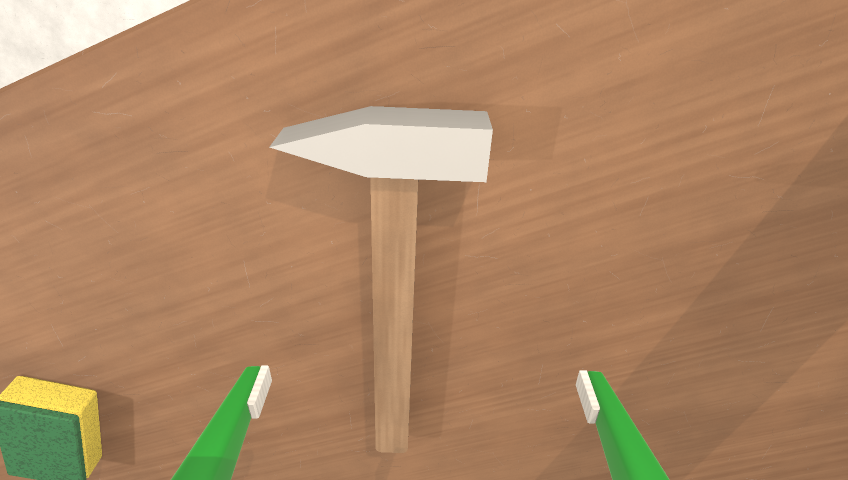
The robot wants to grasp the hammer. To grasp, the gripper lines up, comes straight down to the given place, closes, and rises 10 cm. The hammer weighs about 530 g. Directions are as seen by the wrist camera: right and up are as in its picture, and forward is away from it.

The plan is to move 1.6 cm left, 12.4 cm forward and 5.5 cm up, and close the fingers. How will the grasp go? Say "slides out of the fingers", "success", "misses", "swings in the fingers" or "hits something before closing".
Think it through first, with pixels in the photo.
Open fingertips: (312, 213) and (478, 215)
Their height above the table: 0.8 cm
Way in: clear.
The fingers overlap it by 1.3 cm from their tips.
Width at the pads: 2.3 cm
Once gripped, the pads press on it head-on.
Weight: about 530 g
Center of mass: (401, 172), 2.9 cm horizontally from the middle of where it's gripped
The pads can hold that.
Answer: success
